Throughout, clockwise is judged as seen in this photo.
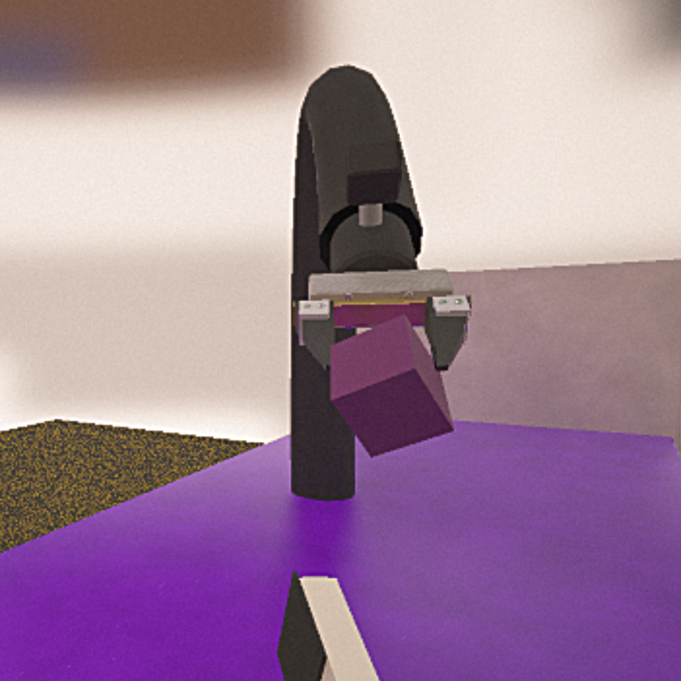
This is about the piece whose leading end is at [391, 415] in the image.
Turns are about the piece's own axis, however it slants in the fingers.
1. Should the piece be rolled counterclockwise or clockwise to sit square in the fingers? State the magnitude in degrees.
clockwise, 28.2 degrees
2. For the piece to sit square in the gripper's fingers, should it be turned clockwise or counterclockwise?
clockwise
